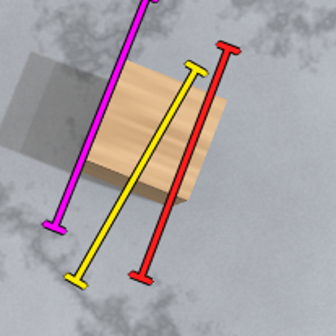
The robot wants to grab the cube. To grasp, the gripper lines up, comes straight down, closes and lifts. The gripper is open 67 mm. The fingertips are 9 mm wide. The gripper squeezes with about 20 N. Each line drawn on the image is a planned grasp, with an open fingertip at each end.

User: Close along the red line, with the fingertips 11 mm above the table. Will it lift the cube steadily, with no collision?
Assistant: Yes
